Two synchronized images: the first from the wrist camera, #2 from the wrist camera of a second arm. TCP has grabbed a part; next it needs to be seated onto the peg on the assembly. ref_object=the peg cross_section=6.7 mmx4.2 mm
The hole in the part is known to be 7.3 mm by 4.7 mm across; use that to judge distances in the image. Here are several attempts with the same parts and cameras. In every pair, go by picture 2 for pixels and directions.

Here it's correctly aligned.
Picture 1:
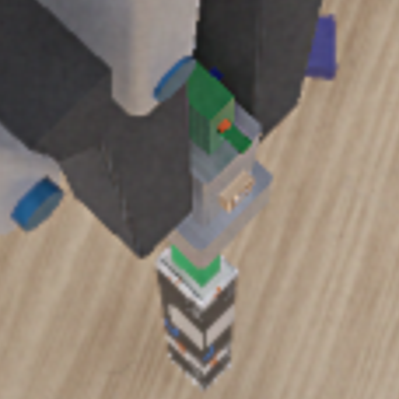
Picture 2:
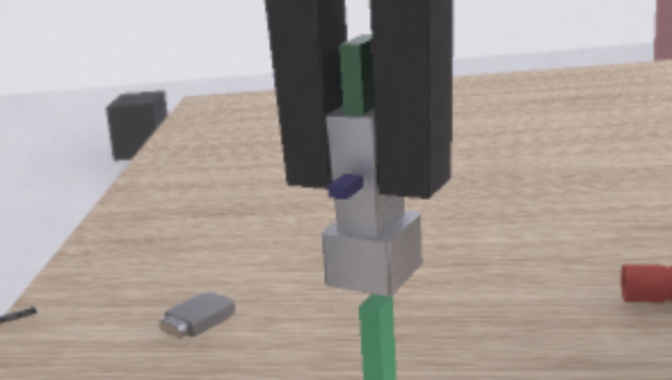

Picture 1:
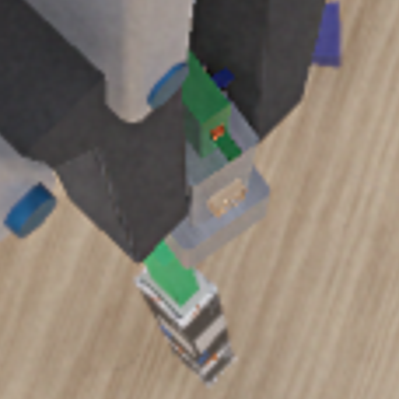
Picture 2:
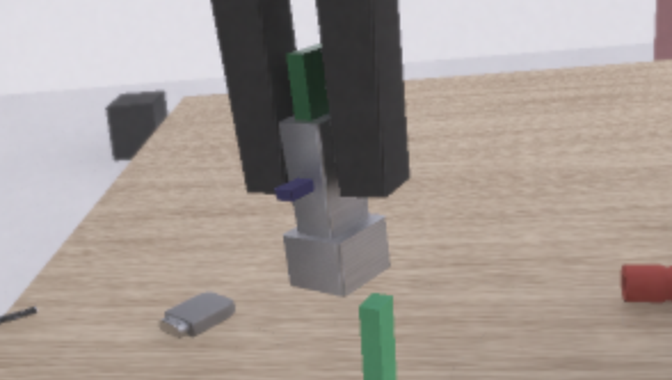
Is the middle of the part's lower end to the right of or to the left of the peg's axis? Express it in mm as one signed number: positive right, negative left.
-6.5
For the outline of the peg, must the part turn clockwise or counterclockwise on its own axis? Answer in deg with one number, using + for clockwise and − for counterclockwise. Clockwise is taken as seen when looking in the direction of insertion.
-10
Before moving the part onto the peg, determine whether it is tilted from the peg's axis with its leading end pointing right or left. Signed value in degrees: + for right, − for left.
3
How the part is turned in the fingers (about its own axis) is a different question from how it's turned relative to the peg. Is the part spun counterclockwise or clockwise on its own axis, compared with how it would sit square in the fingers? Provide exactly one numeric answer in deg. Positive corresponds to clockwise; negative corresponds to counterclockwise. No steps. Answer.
10
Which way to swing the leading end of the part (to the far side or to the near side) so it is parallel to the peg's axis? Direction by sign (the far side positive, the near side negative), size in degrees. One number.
2
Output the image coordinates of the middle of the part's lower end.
[340, 276]
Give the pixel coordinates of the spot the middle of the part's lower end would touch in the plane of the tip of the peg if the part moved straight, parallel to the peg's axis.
[341, 295]
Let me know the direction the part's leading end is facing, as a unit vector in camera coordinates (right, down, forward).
[0.17, 0.95, 0.26]
